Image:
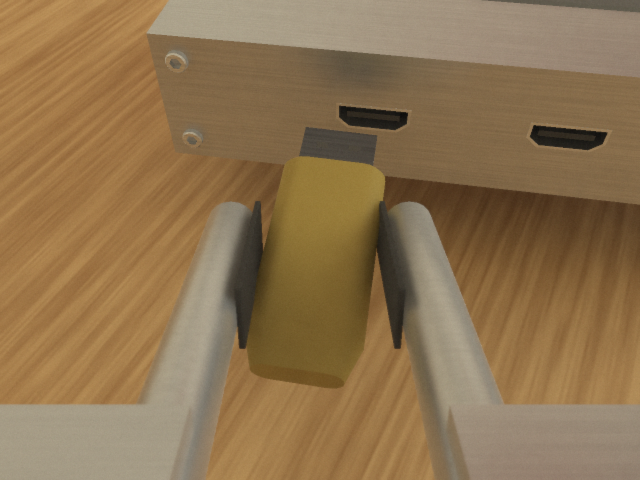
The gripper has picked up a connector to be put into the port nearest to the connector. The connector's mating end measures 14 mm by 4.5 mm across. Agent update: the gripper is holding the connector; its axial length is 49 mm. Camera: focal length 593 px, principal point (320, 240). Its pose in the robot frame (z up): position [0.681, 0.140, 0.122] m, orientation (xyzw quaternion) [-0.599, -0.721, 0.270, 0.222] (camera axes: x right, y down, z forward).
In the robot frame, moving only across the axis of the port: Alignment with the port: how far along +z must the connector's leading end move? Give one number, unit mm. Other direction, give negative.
-2.7

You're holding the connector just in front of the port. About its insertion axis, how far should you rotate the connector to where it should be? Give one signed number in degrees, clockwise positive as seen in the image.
-2°

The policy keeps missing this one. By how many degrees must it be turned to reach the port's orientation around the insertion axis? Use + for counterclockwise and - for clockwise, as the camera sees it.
2°

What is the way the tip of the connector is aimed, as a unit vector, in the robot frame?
[-0.99, -0.02, 0.14]

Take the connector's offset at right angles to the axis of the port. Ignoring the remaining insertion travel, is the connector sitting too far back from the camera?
No.

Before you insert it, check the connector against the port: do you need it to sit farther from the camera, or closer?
Farther

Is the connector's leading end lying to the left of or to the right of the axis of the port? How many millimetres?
left, 5.5 mm

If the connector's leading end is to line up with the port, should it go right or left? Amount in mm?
right, 5.5 mm

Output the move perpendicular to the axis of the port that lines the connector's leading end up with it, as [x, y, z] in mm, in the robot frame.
[-0.1, 5.2, -2.7]

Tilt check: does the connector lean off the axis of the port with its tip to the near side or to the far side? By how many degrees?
near side, 8°

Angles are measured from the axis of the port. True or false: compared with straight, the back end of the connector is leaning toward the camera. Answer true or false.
false

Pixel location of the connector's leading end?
(341, 138)

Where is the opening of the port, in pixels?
(372, 118)

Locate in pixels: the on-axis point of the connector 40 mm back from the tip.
(306, 321)

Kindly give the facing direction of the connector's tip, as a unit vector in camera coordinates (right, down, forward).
[0.16, -0.83, 0.53]

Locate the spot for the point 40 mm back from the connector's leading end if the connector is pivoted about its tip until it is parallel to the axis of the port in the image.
(303, 303)

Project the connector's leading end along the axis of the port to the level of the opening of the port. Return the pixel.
(348, 105)
